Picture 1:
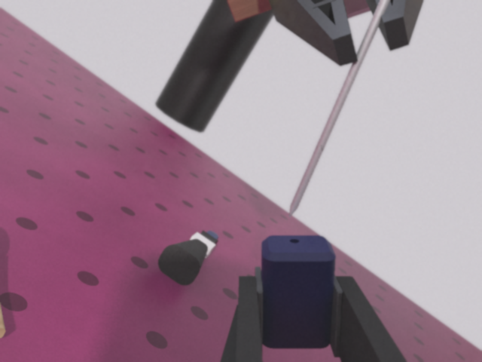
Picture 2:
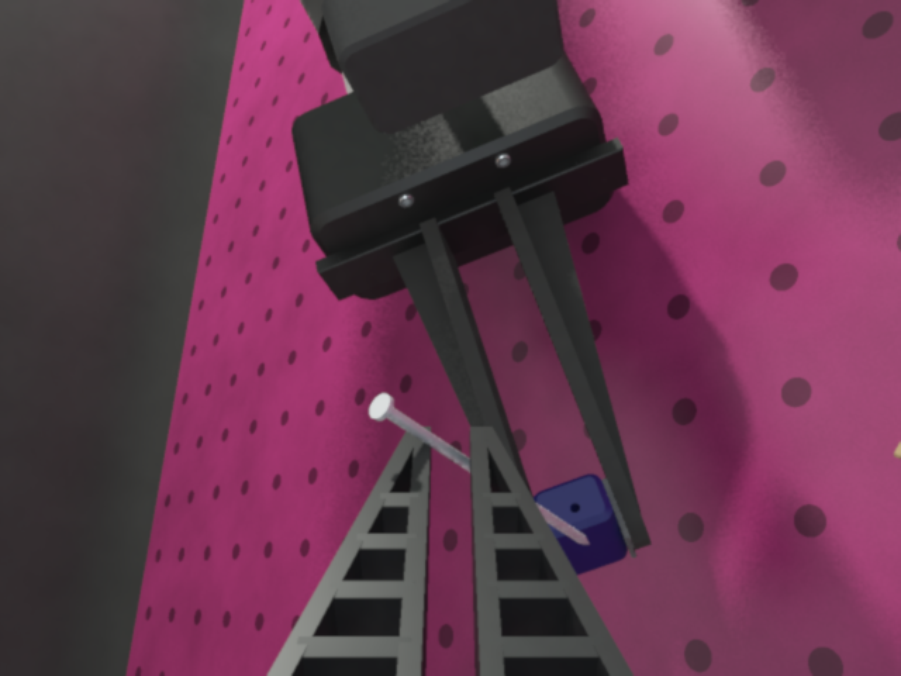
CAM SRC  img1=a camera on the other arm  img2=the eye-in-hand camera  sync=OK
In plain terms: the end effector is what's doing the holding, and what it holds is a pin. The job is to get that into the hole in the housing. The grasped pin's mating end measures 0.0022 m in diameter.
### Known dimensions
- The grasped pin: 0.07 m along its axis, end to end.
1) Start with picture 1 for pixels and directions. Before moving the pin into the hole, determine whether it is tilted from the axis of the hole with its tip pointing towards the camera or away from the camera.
away
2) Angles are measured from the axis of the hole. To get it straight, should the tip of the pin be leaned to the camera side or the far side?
Lean it 4° to the camera side.
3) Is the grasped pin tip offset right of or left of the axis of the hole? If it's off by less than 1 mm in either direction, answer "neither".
left
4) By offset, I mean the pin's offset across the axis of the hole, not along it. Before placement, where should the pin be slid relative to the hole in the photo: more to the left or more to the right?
It should be slid more to the right.
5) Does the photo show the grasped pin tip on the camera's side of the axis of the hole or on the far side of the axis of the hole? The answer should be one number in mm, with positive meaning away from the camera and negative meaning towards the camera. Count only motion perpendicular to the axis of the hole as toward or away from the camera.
10
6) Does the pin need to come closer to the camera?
Yes.
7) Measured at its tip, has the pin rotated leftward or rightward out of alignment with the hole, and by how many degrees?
Leftward, 20°
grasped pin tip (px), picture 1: (289, 216)
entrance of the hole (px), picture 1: (294, 241)
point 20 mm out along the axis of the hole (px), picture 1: (297, 165)
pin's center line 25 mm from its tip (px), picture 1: (325, 134)
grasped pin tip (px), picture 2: (588, 543)
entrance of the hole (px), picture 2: (574, 507)
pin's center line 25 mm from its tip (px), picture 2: (526, 503)
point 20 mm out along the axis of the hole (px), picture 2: (557, 469)
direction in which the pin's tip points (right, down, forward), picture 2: [0.62, 0.50, 0.60]
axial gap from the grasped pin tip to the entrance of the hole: 2 mm
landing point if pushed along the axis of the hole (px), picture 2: (590, 547)
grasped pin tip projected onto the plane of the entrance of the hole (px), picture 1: (289, 224)
